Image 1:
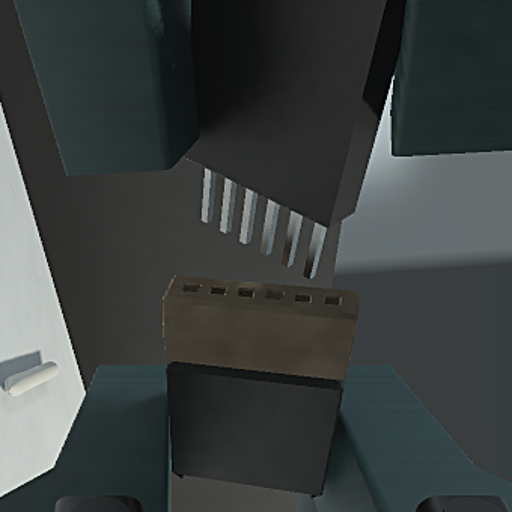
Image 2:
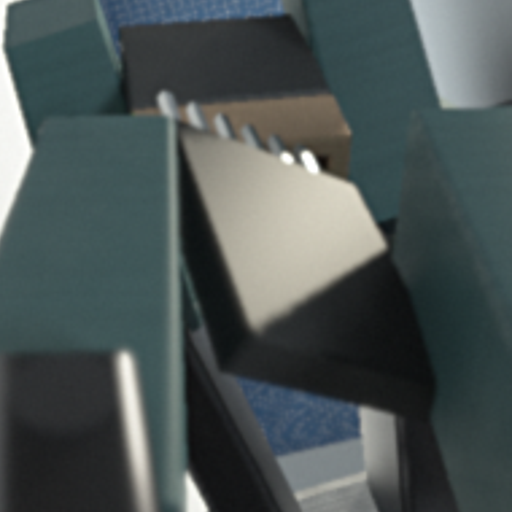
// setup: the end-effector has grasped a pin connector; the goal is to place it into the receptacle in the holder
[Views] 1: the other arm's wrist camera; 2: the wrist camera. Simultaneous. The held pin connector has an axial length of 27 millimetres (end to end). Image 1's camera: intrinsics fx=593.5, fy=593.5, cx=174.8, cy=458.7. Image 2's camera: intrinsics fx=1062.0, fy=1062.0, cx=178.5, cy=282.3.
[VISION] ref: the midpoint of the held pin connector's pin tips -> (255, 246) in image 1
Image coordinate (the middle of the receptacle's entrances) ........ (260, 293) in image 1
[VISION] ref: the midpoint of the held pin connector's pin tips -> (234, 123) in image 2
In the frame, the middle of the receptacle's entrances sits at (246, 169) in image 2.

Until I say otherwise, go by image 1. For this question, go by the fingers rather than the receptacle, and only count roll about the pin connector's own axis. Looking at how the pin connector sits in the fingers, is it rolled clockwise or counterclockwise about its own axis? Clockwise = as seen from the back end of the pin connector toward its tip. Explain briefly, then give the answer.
Across its tip, its midline runs from (203, 218) to (312, 277)
Square in the fingers, that would run from (186, 235) to (326, 258)
So it's rolled about 32° clockwise
Final answer: Clockwise
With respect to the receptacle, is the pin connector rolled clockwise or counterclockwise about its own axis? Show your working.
Across its tip, its midline runs from (203, 218) to (312, 277)
Matched to the receptacle, that would run from (186, 235) to (326, 258)
So it's rolled about 32° clockwise
Final answer: Clockwise
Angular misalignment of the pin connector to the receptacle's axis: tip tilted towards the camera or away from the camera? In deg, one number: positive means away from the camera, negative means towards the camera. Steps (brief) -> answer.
If it were straight, the pin connector would be seen about 65° from end-on
It's seen about 59° from end-on
Its back end leans 65 - 59 = 6° towards the camera, so its tip points away from the camera
Final answer: +6
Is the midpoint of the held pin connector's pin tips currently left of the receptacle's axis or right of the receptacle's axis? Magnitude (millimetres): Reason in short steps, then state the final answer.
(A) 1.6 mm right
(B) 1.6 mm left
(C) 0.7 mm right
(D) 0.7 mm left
Tip at (255, 246), receptacle at (260, 293)
Gap along the axis ≈ 1.7 mm
Pushed straight in, it lands at (254, 263)
Its miss has a component of 7.8 px left
Scale that way ≈ 10.8 px/mm
Offset = 7.8 / 10.8 = 0.7 mm
Final answer: D
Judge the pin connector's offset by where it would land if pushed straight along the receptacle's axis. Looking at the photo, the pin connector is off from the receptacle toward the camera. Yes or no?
No
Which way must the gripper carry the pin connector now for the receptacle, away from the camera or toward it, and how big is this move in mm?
Toward the camera, 5.6 mm.
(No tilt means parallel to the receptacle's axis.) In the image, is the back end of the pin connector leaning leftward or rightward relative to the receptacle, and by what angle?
Rightward, 5°
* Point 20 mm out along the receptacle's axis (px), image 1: (278, 19)
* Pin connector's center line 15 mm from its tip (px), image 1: (283, 65)
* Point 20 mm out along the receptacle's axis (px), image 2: (296, 333)
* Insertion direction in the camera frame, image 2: [-0.12, -0.63, 0.77]
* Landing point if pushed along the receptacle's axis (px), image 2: (230, 112)
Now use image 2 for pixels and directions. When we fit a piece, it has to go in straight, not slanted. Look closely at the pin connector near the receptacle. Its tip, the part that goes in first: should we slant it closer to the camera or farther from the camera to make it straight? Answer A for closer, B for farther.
B
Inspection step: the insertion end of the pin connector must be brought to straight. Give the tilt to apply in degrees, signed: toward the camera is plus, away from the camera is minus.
-6°
